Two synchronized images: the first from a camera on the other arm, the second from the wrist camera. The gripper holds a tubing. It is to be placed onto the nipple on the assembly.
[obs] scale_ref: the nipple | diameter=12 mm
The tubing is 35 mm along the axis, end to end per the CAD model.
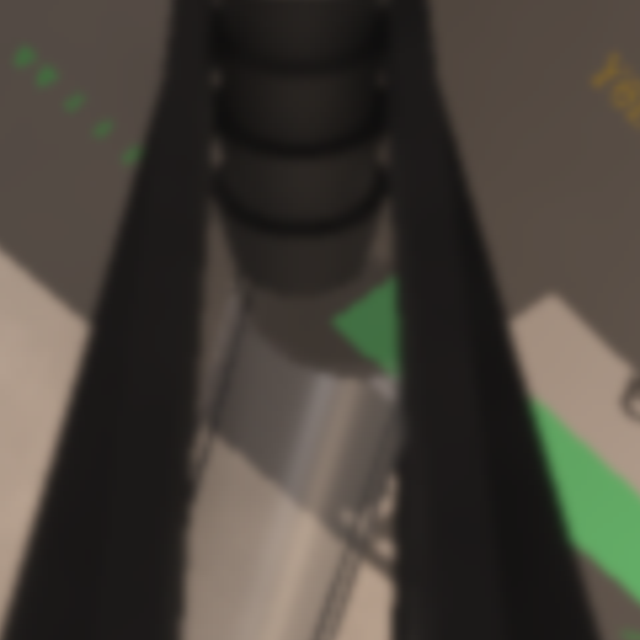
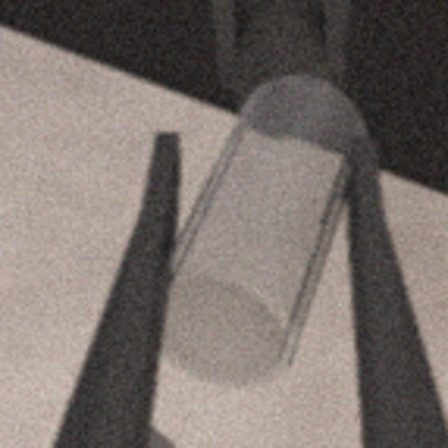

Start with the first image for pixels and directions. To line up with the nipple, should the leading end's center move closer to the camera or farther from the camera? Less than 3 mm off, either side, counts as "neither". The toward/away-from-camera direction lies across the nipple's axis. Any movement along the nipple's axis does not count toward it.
neither
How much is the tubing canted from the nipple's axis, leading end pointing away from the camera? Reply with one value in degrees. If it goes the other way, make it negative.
1
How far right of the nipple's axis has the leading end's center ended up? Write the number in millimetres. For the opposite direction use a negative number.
3
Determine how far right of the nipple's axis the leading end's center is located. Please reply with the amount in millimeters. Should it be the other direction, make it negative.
3
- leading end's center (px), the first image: (337, 304)
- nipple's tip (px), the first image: (300, 252)
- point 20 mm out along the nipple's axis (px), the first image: (300, 471)
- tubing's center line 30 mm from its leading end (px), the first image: (244, 606)
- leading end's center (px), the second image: (302, 128)
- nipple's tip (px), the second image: (280, 107)
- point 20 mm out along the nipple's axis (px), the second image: (279, 209)
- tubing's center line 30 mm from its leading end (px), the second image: (234, 296)
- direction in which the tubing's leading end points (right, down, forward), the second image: [0.26, -0.55, 0.79]
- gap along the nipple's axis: 5 mm
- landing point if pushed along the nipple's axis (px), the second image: (302, 107)
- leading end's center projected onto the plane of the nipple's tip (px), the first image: (337, 251)
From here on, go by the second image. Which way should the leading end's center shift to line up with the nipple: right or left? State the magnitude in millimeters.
left, 3 mm
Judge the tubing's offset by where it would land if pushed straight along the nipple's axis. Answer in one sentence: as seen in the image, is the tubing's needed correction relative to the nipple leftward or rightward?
Its needed correction is leftward.
